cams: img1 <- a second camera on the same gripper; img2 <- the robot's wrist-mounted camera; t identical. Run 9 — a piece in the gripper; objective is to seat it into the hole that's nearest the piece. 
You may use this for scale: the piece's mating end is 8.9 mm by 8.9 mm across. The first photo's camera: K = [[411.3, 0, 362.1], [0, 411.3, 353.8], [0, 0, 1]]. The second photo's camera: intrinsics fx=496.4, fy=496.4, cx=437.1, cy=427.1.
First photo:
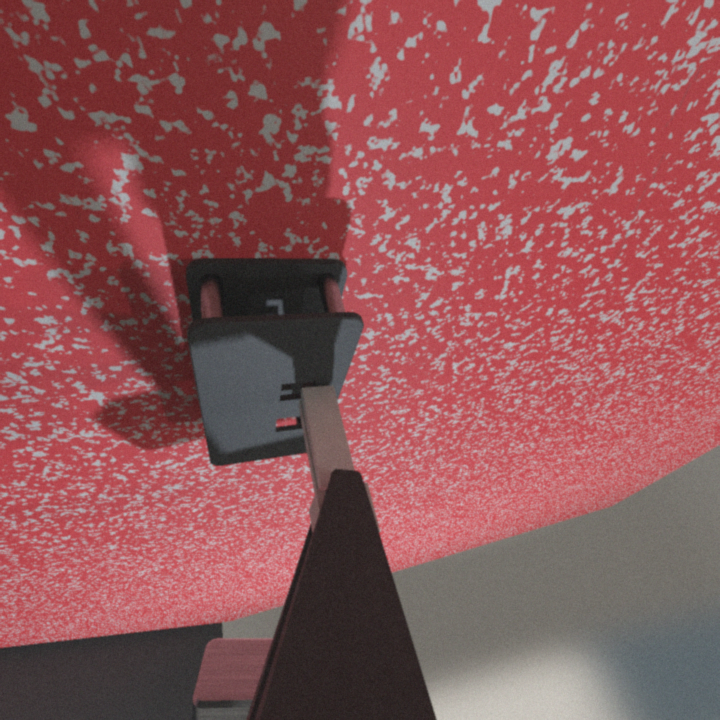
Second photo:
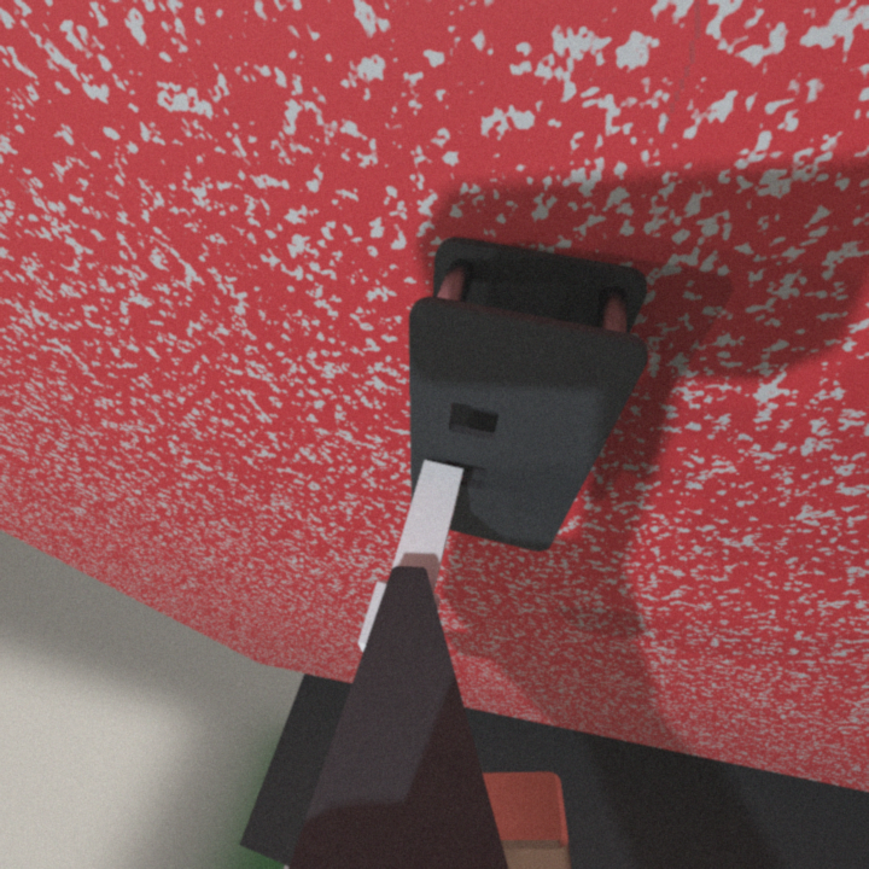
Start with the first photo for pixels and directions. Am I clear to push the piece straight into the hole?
Not yet. Tilt the piece's back end 3° further from the camera, pivoting on its tip. Move the piece 0.5 cm to the left and 0.2 cm nearer to the camera. Then push it straight in.

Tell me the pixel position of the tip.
(315, 395)

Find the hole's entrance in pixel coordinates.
(297, 391)

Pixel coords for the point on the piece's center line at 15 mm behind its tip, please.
(326, 443)

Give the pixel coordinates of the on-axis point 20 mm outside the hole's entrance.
(310, 459)

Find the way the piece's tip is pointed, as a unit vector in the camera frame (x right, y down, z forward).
[-0.25, -0.78, 0.57]

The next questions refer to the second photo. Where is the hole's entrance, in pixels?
(464, 475)

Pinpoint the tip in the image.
(442, 474)

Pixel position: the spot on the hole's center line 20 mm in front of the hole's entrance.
(444, 554)

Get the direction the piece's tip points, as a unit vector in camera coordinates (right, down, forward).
[0.24, -0.80, 0.55]

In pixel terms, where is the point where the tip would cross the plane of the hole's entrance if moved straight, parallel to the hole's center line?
(444, 468)

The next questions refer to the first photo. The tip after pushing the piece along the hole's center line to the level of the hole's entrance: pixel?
(314, 390)
